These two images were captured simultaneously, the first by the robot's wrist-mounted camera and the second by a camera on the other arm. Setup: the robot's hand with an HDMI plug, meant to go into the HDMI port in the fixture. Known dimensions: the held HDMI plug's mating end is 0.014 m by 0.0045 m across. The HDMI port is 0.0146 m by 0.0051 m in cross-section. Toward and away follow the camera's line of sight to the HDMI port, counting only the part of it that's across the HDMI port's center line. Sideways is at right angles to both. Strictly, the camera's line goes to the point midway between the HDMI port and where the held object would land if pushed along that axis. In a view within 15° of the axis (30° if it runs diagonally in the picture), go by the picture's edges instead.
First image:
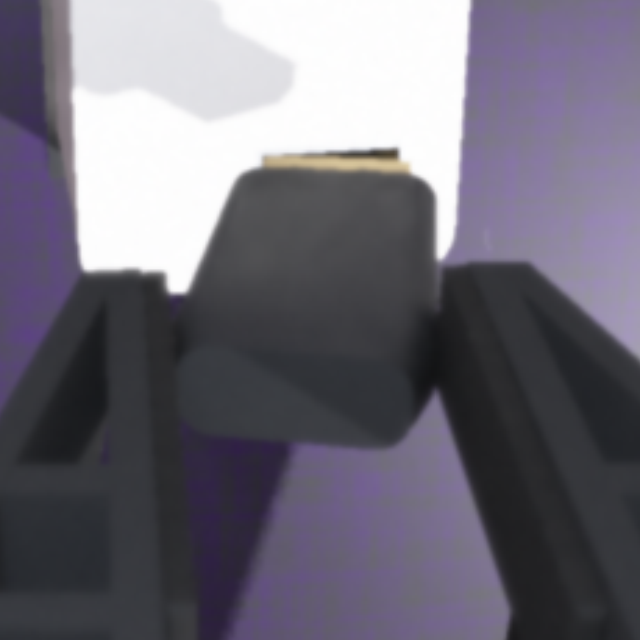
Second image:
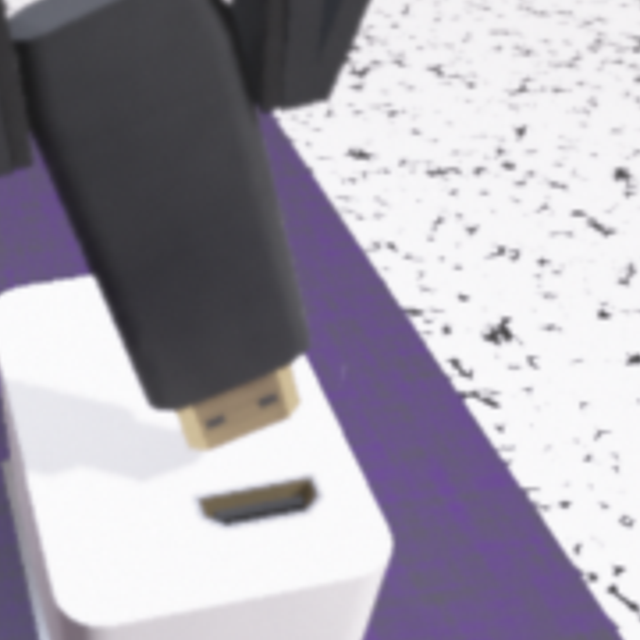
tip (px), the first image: (337, 178)
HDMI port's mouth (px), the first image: (330, 172)
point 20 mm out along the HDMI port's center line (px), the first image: (381, 255)
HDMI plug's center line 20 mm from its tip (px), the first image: (323, 248)
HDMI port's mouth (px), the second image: (260, 503)
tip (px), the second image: (244, 425)
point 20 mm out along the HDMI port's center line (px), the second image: (278, 380)
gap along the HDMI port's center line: 10 mm
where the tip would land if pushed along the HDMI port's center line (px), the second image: (237, 483)
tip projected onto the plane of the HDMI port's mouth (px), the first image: (315, 141)
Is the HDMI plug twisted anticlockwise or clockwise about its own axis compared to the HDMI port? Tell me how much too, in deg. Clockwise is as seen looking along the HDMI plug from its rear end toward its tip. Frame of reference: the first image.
0 degrees
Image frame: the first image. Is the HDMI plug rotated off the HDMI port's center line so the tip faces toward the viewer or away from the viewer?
away
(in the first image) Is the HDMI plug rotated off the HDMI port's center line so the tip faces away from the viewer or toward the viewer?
away
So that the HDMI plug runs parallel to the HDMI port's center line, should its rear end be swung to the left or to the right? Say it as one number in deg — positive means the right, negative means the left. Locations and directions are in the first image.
12
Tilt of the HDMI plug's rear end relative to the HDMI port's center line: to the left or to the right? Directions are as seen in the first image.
left
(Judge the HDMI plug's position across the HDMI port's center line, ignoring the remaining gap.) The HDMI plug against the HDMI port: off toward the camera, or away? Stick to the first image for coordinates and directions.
toward the camera
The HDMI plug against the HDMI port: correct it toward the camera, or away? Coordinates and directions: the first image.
away
